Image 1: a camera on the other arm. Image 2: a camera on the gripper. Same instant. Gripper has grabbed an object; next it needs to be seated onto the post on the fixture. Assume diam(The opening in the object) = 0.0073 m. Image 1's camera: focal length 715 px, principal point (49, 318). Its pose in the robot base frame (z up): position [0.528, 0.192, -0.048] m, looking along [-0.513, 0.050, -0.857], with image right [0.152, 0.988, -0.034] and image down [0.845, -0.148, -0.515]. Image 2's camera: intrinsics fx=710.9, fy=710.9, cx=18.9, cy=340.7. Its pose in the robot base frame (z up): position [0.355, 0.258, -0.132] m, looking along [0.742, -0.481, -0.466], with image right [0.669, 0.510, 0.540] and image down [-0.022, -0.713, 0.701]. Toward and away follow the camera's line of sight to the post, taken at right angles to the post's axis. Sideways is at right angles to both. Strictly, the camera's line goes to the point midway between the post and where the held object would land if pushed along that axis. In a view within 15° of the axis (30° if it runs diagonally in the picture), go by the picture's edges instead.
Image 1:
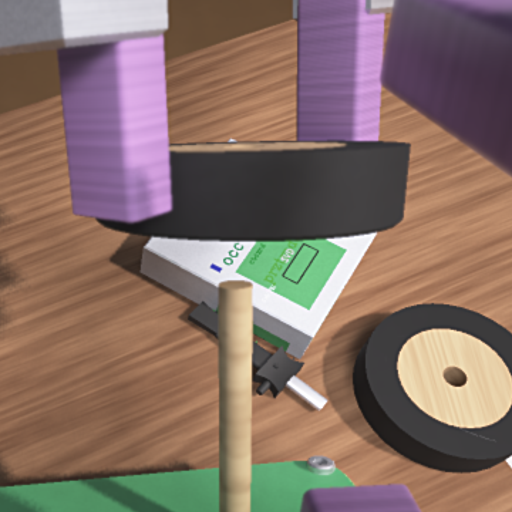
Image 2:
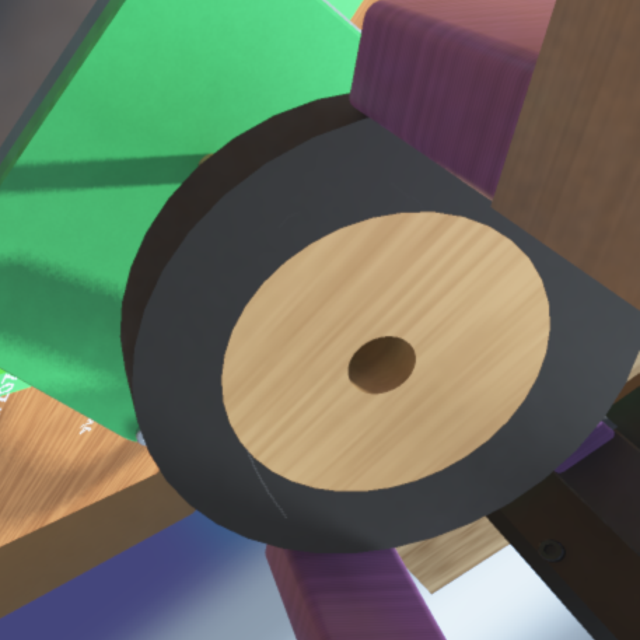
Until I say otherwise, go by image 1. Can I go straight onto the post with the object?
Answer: Not yet. Swing the object's rear end 3° towards the camera, pivoting on its leading end. Shift the object 1.0 mm left and 3.4 mm towards the camera. Then guide it straight on.
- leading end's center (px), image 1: (241, 218)
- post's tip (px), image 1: (235, 284)
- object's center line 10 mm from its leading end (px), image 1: (243, 164)
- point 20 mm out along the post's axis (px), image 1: (235, 177)
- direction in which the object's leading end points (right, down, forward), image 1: [0.03, 0.96, 0.26]
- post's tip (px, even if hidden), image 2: (309, 295)
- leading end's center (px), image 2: (336, 315)
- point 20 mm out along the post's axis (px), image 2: (367, 371)
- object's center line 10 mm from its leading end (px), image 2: (369, 352)
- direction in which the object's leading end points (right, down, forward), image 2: [0.02, -0.45, 0.89]
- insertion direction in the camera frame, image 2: [0.00, -0.51, 0.86]
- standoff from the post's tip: 11.9 mm
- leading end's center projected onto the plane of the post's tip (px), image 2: (304, 275)
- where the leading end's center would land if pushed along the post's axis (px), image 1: (240, 279)
